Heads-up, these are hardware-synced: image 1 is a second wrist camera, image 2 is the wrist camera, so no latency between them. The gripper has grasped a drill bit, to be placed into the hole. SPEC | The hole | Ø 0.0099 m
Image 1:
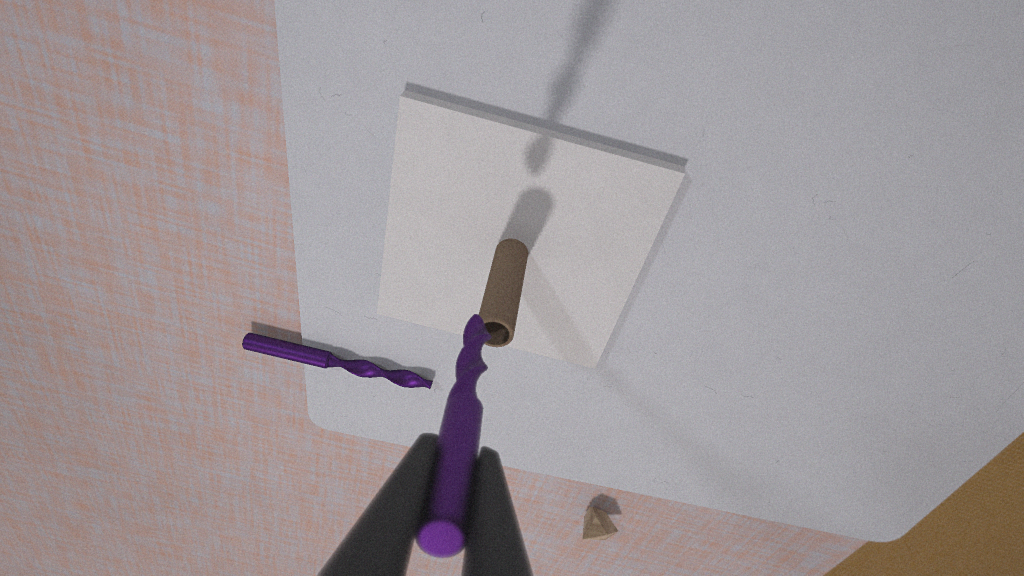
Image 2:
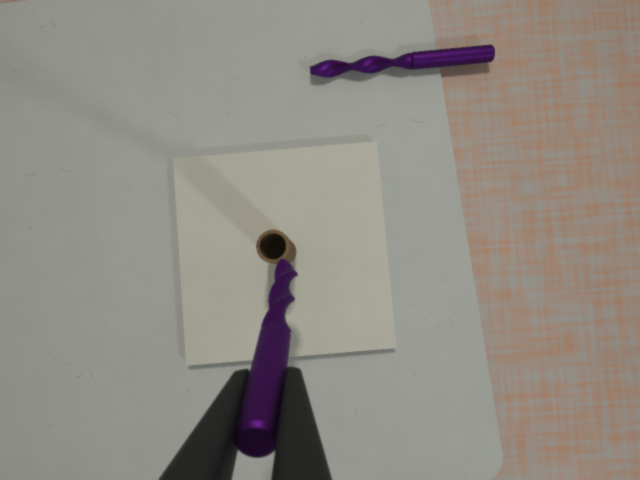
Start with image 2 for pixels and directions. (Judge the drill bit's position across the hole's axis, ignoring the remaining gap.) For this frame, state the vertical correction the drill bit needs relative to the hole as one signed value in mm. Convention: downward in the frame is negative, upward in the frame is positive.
+8.0 mm
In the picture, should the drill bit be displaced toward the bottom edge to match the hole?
No
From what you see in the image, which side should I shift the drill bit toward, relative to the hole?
The left
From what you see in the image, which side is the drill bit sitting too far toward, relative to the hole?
The right
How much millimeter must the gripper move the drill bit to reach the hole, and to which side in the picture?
5.9 mm to the left
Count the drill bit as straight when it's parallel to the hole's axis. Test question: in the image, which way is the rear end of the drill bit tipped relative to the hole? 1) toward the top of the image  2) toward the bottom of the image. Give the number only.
2
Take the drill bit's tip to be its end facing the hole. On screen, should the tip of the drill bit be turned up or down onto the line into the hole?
down
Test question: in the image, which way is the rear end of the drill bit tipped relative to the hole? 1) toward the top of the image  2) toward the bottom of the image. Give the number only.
2
